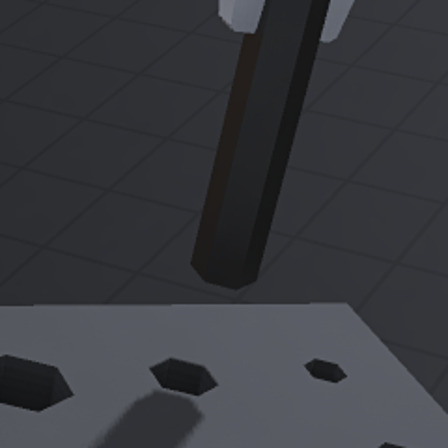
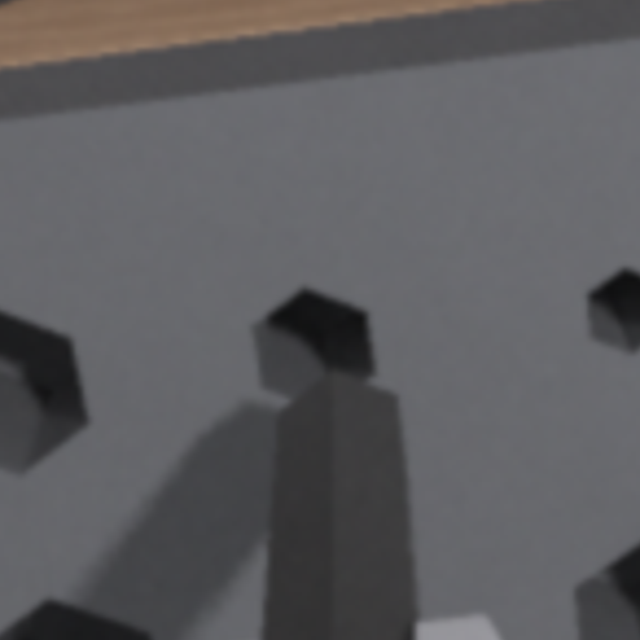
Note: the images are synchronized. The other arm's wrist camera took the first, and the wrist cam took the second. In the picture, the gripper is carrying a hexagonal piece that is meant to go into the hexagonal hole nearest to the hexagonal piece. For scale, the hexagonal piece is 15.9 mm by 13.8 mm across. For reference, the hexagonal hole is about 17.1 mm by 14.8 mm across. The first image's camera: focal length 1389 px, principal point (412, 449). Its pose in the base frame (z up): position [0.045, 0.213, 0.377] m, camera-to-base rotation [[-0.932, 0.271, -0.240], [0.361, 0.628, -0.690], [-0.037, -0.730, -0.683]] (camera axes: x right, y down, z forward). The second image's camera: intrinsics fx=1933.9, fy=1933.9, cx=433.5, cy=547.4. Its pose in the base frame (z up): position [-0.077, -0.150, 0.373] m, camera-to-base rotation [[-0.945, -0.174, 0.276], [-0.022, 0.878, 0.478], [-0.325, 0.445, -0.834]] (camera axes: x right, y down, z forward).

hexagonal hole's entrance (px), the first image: (184, 376)
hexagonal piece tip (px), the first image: (223, 274)
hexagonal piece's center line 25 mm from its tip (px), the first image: (247, 177)
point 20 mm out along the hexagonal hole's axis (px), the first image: (201, 305)
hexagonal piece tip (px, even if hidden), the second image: (343, 433)
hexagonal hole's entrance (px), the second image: (314, 351)
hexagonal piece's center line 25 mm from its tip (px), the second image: (343, 524)
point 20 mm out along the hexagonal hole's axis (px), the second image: (312, 408)
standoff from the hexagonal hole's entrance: 28.7 mm
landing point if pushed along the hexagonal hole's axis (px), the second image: (342, 349)
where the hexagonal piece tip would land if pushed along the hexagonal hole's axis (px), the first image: (197, 376)

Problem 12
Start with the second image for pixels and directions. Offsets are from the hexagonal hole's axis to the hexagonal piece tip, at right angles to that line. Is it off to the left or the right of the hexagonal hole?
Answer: right

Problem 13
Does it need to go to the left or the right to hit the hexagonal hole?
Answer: left

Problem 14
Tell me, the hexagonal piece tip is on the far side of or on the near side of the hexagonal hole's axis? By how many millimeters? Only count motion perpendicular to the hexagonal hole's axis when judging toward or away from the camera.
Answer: 0.4 mm to the near side

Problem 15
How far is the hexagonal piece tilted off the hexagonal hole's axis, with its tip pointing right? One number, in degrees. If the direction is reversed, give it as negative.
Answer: 0.0

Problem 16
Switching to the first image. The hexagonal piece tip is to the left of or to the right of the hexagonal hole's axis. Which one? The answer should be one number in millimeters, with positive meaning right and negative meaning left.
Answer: +3.2

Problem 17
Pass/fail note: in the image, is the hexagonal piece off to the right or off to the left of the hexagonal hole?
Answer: Off to the right
